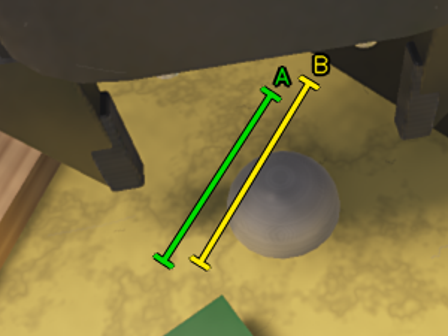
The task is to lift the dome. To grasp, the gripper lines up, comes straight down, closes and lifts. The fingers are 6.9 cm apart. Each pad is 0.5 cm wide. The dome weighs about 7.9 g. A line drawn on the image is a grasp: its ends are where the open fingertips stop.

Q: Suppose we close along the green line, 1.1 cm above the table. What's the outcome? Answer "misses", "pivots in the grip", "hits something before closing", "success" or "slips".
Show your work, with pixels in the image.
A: Open fingertips: (163, 261) and (270, 94)
Way in: clear.
Between the pads: nothing. They close 0.3 cm to the side of it.
Answer: misses
